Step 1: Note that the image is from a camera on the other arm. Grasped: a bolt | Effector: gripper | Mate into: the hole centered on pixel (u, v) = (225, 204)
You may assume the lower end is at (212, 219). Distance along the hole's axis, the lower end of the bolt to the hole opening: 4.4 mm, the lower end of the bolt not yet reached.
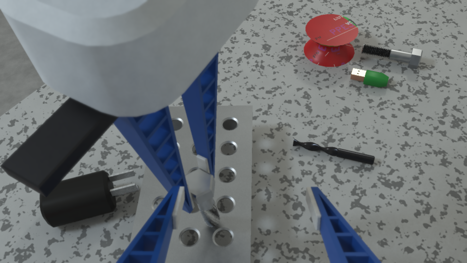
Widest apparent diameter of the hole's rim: 17 px
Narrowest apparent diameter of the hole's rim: 14 px
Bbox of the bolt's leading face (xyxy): [205, 212, 220, 227]
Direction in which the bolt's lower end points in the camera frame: [0.11, 0.55, 0.83]
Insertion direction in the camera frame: [0.06, 0.65, 0.76]
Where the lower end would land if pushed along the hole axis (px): (213, 223)
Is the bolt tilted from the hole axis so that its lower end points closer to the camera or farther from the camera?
Farther
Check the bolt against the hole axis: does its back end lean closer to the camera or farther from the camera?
Closer
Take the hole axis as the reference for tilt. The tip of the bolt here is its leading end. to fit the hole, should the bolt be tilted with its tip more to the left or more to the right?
left
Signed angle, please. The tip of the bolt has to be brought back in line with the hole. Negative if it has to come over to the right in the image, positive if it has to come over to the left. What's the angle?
4°
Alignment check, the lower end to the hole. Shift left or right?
Right
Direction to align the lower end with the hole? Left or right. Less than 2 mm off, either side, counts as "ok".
Right
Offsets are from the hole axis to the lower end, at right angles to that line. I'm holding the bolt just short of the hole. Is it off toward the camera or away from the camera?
It's off toward the camera.
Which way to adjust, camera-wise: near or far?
Far.
